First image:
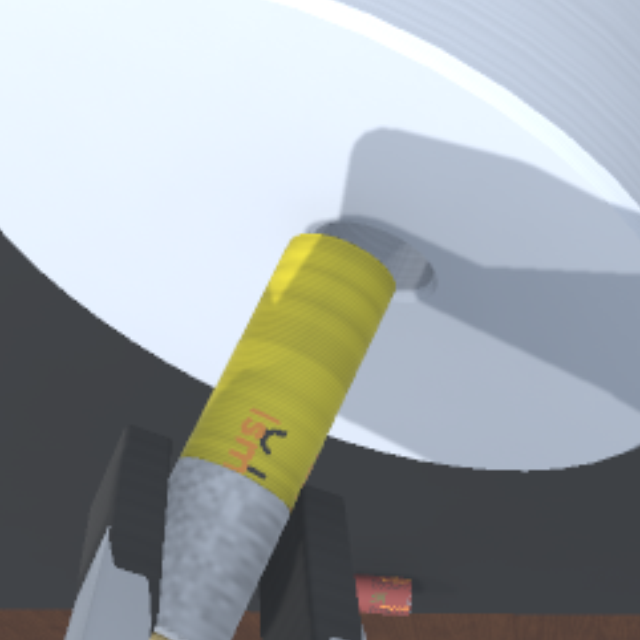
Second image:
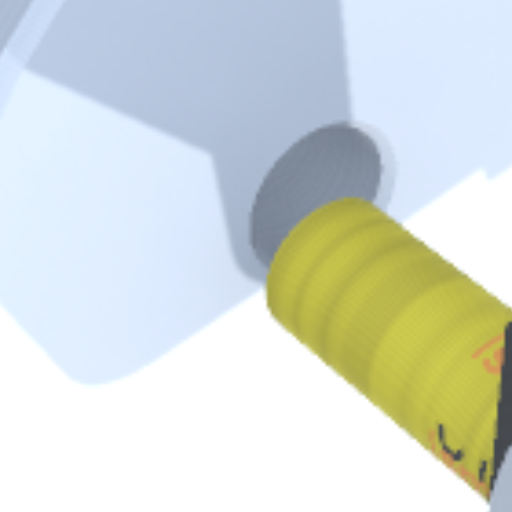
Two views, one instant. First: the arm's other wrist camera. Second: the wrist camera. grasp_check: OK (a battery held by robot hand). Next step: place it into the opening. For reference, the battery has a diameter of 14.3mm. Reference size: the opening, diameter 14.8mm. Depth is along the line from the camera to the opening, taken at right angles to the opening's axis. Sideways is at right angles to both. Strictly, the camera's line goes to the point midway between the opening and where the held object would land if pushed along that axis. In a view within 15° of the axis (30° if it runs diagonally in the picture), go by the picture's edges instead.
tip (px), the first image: (342, 265)
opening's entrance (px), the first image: (373, 263)
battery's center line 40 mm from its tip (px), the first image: (200, 556)
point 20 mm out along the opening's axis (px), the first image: (311, 398)
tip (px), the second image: (325, 263)
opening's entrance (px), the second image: (325, 200)
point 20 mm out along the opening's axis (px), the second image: (457, 311)
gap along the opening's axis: 3.8 mm
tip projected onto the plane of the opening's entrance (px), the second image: (301, 242)
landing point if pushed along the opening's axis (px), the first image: (354, 240)
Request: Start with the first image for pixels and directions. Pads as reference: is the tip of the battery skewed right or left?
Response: right
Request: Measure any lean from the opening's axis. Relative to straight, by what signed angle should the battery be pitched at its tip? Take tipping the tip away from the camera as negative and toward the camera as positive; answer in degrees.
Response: -2°
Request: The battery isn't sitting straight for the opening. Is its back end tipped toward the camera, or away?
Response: Away
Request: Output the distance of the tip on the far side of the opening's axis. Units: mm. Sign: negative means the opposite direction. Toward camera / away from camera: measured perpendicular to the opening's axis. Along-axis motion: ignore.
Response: -3.2
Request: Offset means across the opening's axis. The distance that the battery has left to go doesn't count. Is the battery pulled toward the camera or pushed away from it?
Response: pulled
